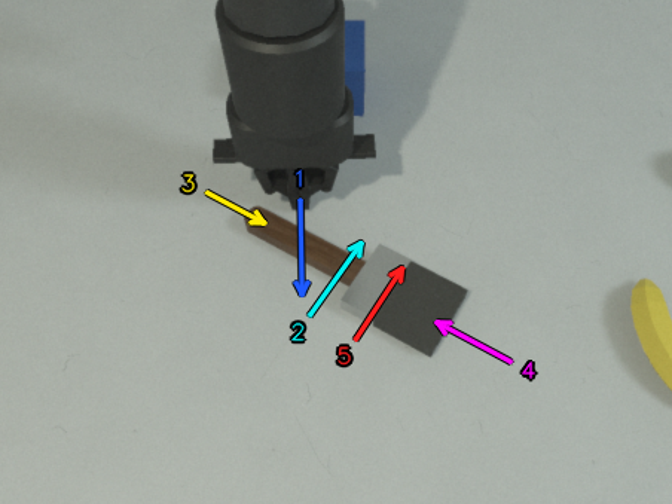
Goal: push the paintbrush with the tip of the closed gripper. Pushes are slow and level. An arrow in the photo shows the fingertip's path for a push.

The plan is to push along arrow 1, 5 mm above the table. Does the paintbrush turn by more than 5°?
Yes.
